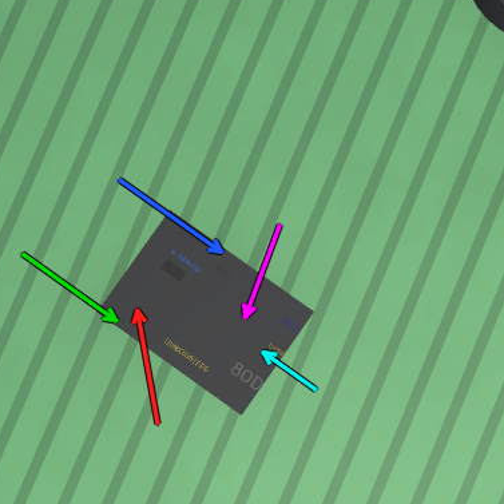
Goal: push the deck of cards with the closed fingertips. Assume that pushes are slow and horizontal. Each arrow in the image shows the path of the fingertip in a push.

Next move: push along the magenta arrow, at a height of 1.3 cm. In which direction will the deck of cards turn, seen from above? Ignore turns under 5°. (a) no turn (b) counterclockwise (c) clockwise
c
